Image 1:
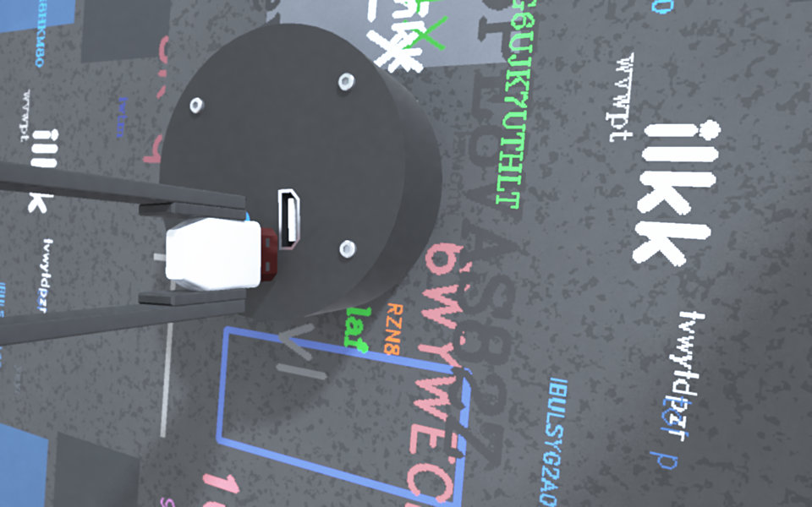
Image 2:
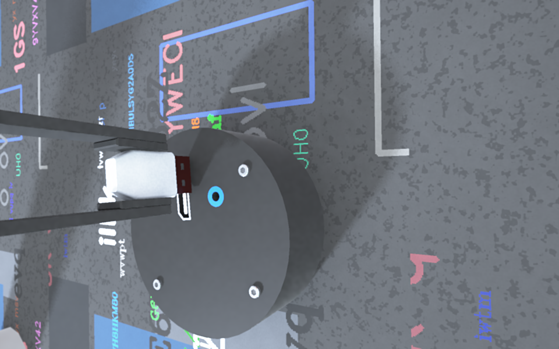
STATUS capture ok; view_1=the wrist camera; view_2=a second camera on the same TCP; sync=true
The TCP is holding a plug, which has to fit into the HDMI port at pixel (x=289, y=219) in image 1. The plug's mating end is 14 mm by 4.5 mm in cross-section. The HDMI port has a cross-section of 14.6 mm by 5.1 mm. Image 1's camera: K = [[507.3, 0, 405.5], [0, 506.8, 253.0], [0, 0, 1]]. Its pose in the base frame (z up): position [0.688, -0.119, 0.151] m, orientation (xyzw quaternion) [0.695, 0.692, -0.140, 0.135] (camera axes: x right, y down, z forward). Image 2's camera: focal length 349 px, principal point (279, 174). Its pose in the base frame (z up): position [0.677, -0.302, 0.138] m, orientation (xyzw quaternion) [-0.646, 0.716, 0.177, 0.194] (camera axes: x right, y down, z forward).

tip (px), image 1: (270, 254)
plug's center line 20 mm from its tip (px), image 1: (216, 254)
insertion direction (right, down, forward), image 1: [0.38, 0.01, 0.92]
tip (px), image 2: (186, 175)
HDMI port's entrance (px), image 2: (183, 199)
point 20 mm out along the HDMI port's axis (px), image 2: (140, 203)
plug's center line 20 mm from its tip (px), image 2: (143, 175)
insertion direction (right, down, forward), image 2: [0.51, 0.00, 0.86]
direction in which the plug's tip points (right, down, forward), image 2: [0.51, 0.00, 0.86]
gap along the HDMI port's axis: 2 mm
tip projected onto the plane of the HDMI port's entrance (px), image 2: (190, 175)
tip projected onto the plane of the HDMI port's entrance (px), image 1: (274, 254)

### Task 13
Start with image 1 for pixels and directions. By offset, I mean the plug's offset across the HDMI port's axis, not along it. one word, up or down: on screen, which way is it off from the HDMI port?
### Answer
down

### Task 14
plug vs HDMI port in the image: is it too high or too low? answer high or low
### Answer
low

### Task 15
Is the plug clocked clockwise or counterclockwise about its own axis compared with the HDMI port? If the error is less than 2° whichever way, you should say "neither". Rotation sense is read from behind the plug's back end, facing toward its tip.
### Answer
neither

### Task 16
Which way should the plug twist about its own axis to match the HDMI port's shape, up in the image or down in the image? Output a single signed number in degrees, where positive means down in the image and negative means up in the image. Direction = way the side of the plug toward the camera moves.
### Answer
-1

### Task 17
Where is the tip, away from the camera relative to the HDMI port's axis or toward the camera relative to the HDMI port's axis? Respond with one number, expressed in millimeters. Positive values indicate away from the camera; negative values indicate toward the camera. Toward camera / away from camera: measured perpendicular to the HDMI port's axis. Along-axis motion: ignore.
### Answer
4

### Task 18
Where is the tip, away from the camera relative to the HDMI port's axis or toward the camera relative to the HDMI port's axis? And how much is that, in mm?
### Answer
4 mm away

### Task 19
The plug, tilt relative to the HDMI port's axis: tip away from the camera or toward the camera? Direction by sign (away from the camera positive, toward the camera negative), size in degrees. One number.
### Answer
0

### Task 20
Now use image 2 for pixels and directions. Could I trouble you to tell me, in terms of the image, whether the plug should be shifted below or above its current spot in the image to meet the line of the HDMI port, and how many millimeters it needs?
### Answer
Below, 10 mm

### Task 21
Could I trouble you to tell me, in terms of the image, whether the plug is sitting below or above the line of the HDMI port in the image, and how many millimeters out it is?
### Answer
Above, 10 mm
